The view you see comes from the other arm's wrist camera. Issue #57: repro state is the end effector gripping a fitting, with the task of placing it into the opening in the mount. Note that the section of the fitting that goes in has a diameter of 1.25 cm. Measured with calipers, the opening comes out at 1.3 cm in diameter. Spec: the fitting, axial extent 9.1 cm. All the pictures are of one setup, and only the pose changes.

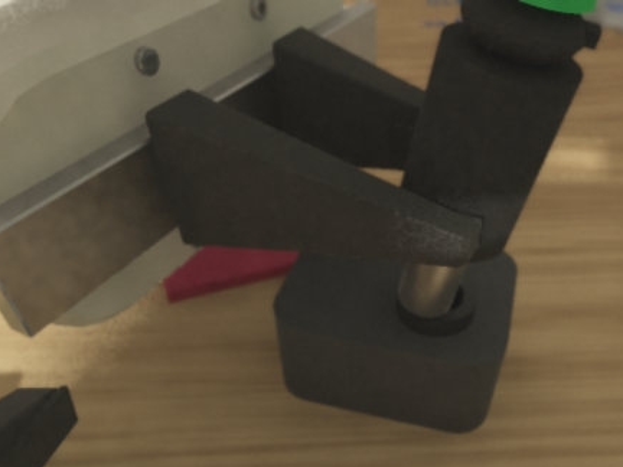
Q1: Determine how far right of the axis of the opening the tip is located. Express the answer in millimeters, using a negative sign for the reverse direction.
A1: -2.8

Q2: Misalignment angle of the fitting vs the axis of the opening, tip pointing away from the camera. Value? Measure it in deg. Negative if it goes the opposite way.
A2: -2

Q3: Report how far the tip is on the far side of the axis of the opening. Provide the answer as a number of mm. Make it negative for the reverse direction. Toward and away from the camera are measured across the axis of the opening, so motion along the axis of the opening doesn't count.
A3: -3.8

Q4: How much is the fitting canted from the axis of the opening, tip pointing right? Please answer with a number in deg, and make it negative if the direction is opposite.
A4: -10
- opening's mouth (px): (437, 293)

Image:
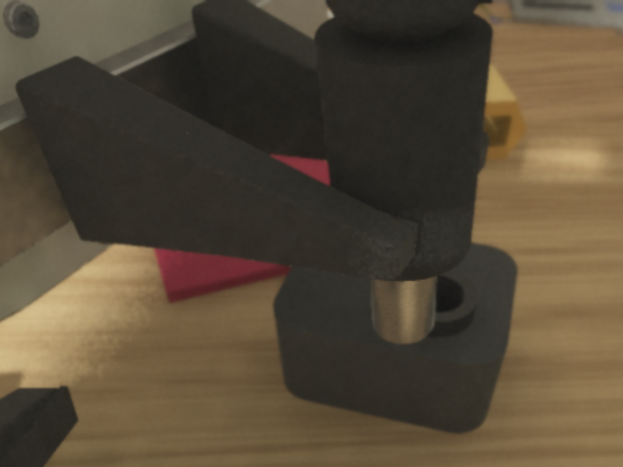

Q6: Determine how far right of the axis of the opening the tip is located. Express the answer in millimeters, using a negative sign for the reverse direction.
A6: -6.5

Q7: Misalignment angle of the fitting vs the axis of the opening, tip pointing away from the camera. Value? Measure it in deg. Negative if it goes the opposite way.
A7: 0

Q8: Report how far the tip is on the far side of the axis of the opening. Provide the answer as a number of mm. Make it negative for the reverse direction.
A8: -18.6

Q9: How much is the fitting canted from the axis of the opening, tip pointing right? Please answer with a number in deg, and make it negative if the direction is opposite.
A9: 4
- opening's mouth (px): (437, 293)

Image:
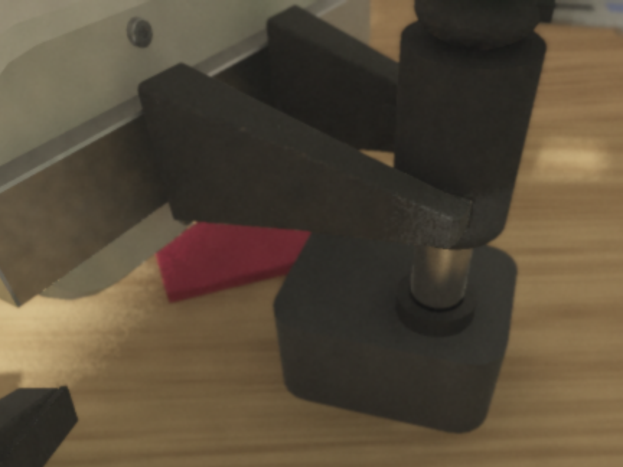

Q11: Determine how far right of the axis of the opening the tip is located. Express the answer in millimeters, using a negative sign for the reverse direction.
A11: 0.0

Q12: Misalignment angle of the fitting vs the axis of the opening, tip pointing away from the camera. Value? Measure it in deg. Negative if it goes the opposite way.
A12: 0

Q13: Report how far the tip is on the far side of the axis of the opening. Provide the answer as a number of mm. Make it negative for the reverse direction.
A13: 0.0

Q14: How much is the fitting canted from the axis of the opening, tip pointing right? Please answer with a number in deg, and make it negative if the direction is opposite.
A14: 0
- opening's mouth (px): (437, 293)

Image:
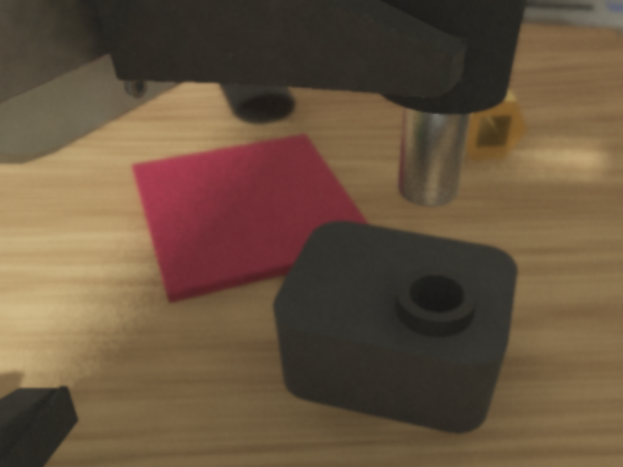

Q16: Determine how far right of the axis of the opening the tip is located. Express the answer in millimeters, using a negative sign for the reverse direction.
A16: -4.8

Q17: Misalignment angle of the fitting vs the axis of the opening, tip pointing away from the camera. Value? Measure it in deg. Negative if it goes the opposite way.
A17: -2

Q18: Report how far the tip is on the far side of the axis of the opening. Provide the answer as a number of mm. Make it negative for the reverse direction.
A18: 1.9

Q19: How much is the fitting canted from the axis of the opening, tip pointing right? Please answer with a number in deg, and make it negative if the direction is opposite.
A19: 0
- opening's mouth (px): (437, 293)

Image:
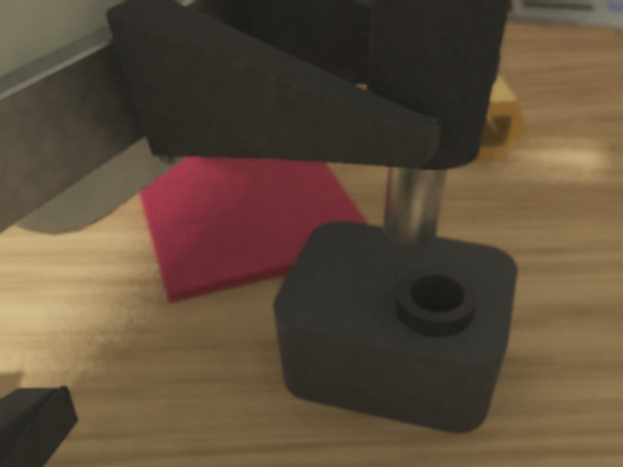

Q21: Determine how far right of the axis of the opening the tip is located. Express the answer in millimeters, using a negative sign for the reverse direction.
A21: -7.9

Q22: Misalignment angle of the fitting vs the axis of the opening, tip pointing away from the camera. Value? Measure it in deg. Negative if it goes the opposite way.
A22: -5

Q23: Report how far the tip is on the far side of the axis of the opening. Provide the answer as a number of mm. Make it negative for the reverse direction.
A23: 7.3

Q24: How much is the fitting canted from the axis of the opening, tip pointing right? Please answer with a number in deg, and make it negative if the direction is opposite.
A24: -2
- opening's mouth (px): (437, 293)

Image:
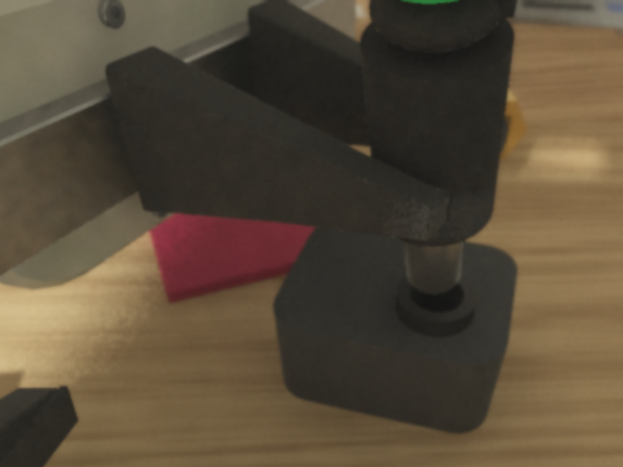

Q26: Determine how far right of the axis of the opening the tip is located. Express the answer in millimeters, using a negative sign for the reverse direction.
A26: -1.4

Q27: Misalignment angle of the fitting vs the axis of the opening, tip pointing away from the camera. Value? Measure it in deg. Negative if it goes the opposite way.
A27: 9

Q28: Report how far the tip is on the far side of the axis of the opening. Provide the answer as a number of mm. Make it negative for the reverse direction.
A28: 2.4

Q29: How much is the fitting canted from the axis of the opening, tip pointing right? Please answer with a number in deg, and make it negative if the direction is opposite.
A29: 5
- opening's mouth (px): (437, 293)

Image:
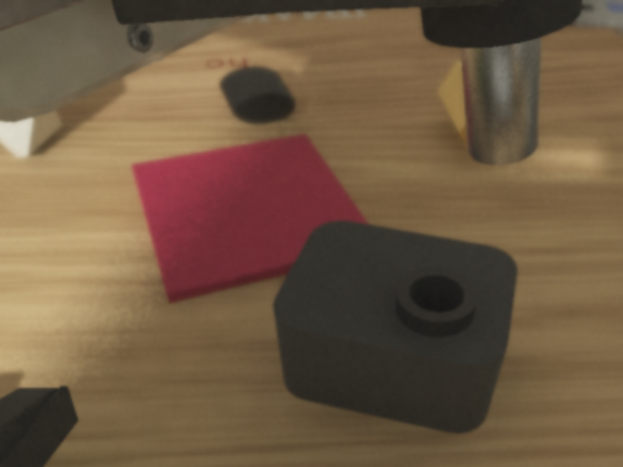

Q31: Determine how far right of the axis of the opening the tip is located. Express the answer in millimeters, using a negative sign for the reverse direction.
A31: 8.0

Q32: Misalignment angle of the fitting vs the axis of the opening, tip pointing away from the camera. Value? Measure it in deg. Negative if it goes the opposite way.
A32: -1

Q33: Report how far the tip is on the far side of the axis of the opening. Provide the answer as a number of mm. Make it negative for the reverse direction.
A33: -2.9

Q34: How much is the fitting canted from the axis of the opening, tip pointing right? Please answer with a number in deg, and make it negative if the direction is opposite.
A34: 12
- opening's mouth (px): (437, 293)

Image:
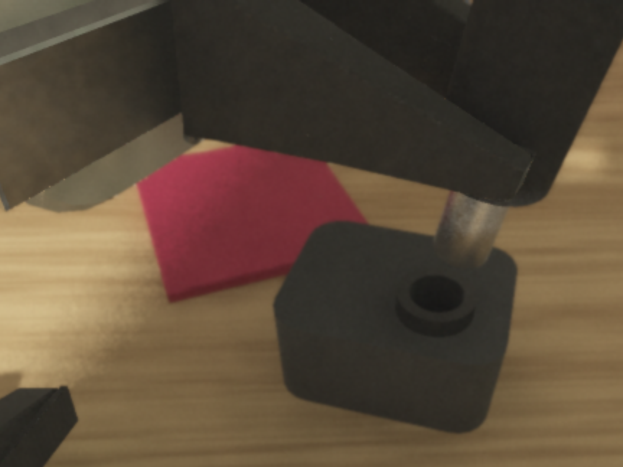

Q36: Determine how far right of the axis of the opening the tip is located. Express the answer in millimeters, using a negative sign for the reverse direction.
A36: 3.6

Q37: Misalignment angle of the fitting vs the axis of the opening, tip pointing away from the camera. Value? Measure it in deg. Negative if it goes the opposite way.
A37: 2

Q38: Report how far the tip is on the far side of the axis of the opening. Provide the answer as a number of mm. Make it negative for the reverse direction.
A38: 1.1

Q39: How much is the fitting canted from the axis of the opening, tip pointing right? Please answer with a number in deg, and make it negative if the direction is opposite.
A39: -9
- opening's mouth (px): (437, 293)
